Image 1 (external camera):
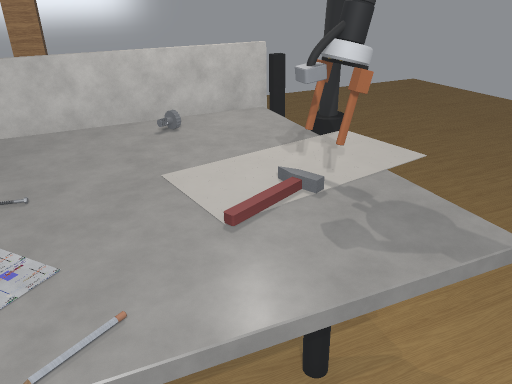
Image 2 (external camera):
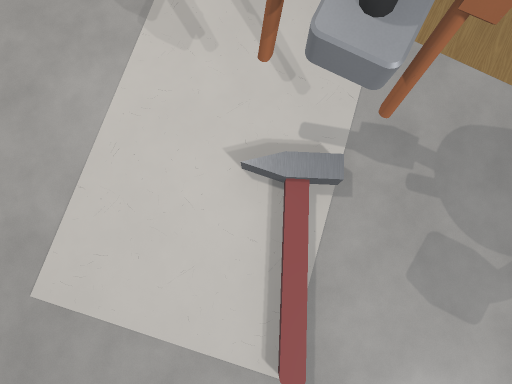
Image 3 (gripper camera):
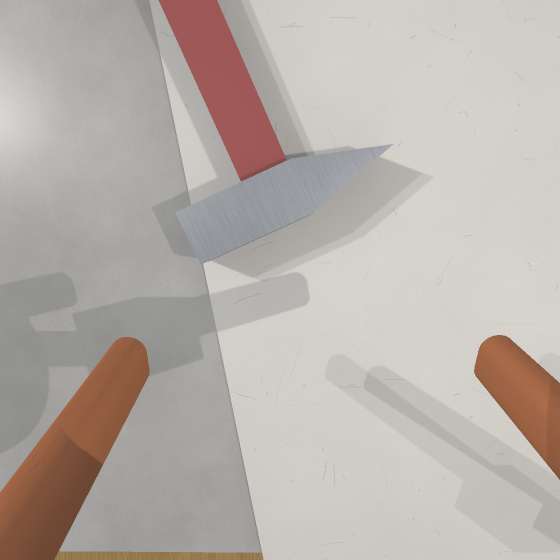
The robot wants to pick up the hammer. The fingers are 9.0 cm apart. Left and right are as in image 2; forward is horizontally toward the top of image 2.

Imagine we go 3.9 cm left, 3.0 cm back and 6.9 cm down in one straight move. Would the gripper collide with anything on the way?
Yes.
